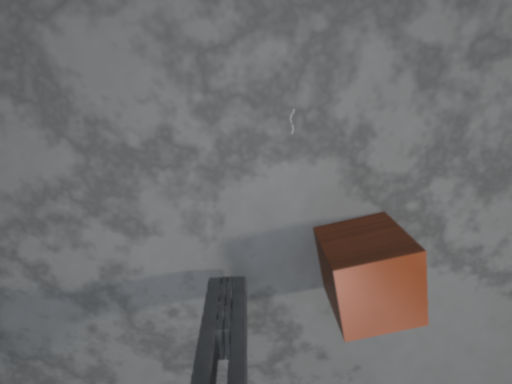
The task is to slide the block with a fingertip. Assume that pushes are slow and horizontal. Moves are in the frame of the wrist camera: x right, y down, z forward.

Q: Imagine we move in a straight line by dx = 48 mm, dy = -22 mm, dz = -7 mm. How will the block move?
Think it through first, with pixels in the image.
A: The push goes from (228, 288) to (340, 240).
In the image, it goes mostly right.
The center of mass is at (366, 272). Projected to the push's height, it's at (358, 260).
The push's line passes above the center of mass.
Pushing right, above the center of mass, turns it clockwise.
Answer: It slides, and turns clockwise by about 30° (seen from above).

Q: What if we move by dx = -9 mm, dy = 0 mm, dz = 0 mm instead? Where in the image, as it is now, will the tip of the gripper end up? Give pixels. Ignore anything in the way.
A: (208, 288)

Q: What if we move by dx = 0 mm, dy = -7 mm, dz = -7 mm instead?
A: (226, 278)

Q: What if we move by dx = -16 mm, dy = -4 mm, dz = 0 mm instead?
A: (192, 280)

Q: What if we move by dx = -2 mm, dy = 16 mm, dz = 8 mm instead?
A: (225, 318)

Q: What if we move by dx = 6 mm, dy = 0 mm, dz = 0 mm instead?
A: (242, 288)
